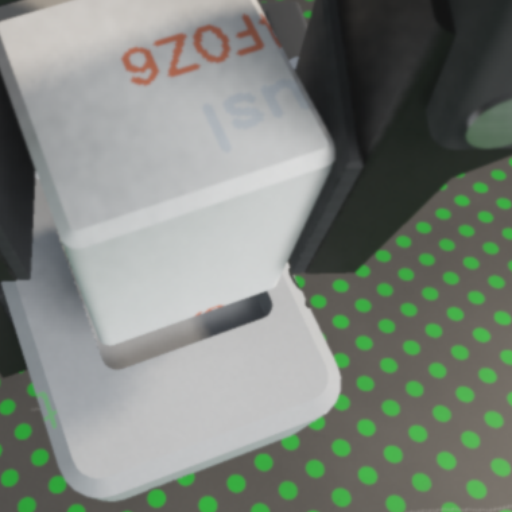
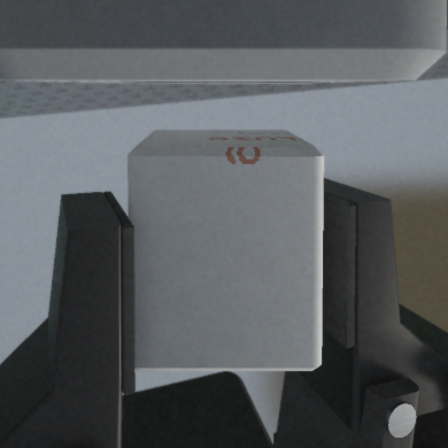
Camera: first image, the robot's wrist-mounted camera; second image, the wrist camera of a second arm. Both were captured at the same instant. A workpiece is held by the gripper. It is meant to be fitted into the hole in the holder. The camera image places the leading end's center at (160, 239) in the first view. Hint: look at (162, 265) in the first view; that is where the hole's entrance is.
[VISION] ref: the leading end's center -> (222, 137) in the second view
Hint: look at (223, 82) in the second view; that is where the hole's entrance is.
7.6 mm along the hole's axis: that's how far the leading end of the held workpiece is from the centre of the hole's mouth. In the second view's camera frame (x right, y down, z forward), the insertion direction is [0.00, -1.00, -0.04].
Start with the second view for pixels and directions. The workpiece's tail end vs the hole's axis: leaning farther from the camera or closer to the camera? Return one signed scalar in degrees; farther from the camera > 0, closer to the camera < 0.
0
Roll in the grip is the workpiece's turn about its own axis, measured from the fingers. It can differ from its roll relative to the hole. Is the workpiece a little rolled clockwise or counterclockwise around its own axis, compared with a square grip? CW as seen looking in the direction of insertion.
Counterclockwise
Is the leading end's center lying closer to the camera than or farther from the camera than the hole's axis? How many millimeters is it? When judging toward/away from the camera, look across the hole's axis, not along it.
Closer, 0.1 mm
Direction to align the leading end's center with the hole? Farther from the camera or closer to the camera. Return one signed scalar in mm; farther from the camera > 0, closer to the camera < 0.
0.1
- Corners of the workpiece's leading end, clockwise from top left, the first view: (56, 196), (206, 147), (269, 283), (108, 341)
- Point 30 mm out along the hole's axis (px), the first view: (159, 120)
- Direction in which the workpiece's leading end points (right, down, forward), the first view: [0.01, 0.29, 0.96]
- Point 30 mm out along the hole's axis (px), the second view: (223, 294)
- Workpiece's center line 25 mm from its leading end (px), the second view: (222, 312)
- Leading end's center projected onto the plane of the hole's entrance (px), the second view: (222, 82)
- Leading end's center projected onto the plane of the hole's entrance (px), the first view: (160, 264)
